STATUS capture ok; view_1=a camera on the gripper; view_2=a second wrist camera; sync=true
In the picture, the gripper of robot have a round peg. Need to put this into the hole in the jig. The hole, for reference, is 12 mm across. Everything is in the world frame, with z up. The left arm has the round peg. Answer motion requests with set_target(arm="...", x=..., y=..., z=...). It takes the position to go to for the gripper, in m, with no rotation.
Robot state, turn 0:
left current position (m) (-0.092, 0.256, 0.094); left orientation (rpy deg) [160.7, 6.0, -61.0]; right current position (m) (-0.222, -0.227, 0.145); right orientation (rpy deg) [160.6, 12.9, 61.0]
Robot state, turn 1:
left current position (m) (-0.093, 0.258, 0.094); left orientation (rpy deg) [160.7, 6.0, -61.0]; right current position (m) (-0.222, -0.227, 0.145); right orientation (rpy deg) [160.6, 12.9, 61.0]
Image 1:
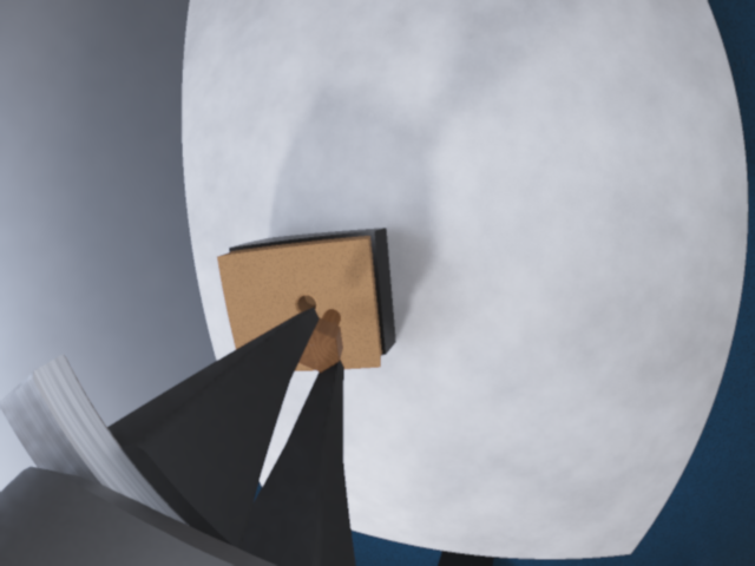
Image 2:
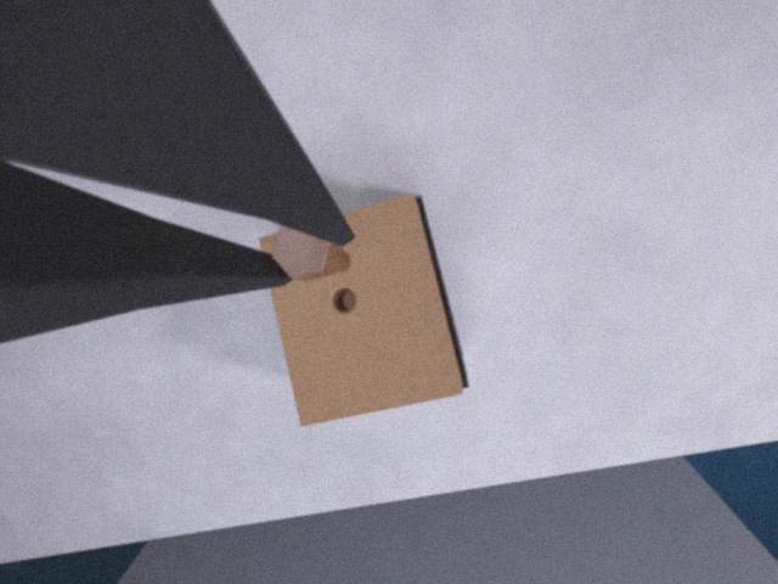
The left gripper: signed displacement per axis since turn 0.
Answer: (-0.001, 0.002, 0.000)
